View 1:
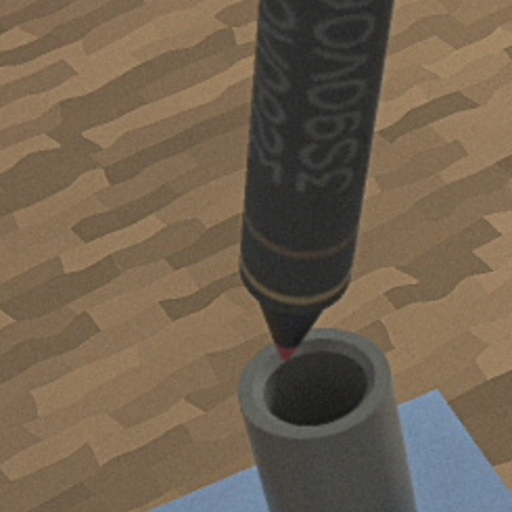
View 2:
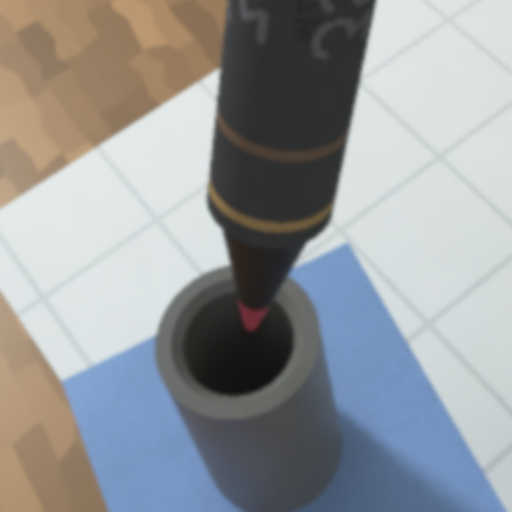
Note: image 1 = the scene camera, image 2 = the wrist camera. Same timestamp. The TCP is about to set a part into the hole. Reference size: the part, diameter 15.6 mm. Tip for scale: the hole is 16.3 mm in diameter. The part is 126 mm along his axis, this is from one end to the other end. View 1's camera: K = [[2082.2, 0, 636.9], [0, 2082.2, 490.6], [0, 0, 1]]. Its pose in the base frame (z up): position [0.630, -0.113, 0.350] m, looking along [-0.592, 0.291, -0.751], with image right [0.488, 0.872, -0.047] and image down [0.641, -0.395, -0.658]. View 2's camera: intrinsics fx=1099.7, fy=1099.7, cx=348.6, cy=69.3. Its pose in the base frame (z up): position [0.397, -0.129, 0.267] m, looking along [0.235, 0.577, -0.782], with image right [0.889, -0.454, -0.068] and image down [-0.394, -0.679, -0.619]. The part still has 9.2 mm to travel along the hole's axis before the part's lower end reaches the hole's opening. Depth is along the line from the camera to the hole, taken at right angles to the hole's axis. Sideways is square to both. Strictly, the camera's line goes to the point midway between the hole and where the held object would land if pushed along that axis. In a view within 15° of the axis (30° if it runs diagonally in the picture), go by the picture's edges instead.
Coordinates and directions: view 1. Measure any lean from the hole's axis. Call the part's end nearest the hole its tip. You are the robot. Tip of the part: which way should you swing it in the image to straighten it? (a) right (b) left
a
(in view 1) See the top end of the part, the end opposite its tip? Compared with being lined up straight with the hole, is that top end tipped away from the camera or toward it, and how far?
Toward the camera, 16 degrees.
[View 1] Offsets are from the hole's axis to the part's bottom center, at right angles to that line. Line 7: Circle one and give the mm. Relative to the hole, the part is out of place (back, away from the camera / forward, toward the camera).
Forward, toward the camera, 2.7 mm
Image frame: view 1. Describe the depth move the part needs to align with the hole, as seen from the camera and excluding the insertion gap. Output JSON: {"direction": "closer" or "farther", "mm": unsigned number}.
{"direction": "farther", "mm": 2.7}
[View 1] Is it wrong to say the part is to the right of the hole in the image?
Yes
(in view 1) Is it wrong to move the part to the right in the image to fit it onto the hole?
No
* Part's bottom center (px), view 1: [285, 356]
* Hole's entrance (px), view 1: [313, 382]
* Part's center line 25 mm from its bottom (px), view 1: [296, 262]
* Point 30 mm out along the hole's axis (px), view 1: [279, 236]
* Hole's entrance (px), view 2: [237, 337]
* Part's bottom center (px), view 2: [250, 325]
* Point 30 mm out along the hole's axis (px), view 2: [200, 231]
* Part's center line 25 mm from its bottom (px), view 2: [271, 192]
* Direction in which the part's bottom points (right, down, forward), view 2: [-0.15, 0.78, 0.60]
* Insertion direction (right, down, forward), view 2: [0.07, 0.62, 0.78]
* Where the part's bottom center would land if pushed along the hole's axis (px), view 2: [259, 354]
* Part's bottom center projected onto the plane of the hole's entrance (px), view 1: [295, 398]
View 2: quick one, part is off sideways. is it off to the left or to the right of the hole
to the right
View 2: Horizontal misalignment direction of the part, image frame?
right
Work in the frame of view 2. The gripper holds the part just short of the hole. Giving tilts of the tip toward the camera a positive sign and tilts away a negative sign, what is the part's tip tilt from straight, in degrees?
+9°
